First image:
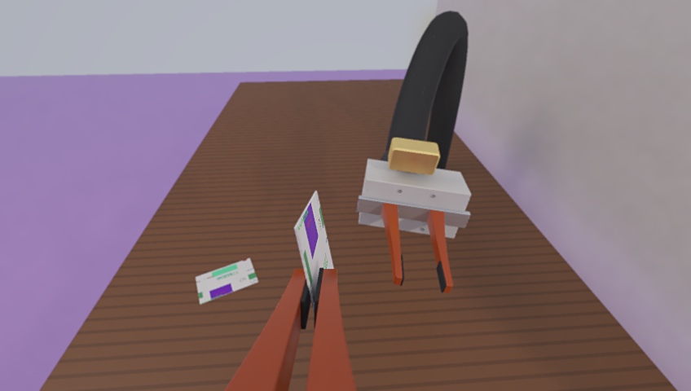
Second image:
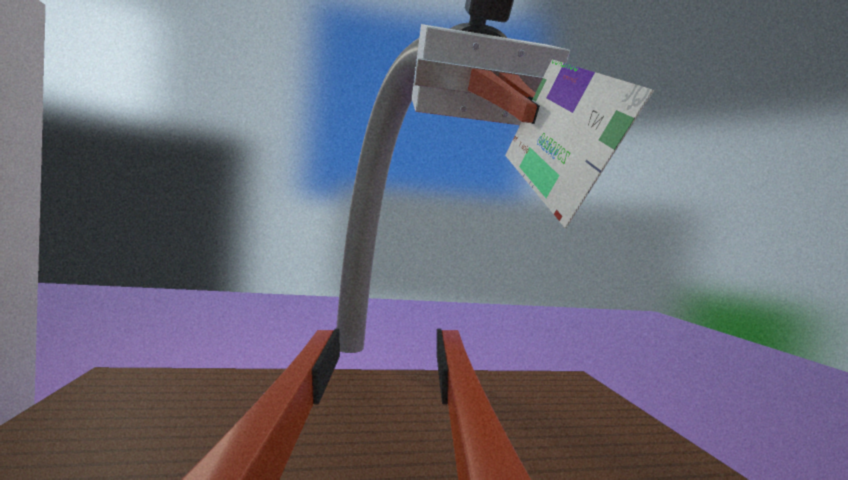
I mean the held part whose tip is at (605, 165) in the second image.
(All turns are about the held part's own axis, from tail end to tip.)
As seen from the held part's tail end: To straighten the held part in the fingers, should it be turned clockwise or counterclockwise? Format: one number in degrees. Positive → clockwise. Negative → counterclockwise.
11
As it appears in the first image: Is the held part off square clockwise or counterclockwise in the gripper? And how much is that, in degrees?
Counterclockwise, 11°
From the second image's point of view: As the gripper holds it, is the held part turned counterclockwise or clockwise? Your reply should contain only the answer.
Clockwise
